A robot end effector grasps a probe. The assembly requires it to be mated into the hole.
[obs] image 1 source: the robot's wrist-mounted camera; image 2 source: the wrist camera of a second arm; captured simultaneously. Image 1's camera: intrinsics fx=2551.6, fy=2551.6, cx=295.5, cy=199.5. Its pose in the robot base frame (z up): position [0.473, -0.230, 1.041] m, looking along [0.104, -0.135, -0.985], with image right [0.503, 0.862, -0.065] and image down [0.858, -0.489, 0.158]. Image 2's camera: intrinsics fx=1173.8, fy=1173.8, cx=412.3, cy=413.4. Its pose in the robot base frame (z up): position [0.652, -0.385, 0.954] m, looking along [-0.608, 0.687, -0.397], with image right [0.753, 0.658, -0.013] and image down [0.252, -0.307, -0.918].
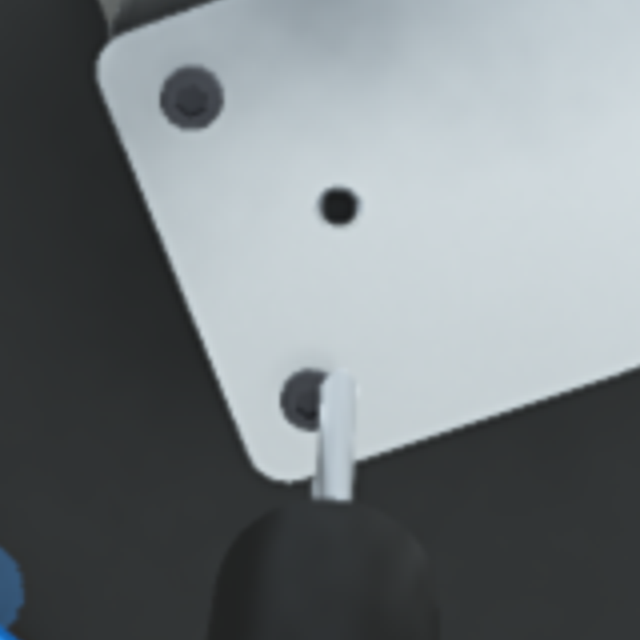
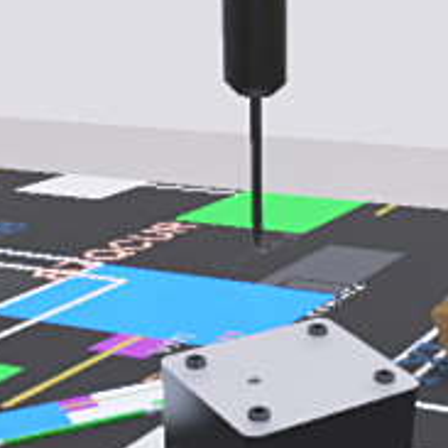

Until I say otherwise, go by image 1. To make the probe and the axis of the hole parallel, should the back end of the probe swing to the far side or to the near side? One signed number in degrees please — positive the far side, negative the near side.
0

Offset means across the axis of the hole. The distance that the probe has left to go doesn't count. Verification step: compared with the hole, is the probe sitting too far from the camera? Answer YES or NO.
YES
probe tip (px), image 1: (341, 370)
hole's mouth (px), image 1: (339, 209)
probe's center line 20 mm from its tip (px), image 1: (331, 516)
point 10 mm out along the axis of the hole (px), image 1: (340, 257)
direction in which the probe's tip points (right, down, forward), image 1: [0.04, -0.30, 0.95]
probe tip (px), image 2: (257, 247)
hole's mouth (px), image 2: (254, 379)
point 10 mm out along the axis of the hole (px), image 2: (255, 332)
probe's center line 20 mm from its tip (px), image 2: (256, 136)
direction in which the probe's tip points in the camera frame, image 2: [-0.06, 0.86, 0.51]
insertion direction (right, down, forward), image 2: [-0.08, 0.86, 0.50]
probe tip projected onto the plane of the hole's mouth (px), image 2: (255, 382)
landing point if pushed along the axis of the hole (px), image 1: (339, 223)
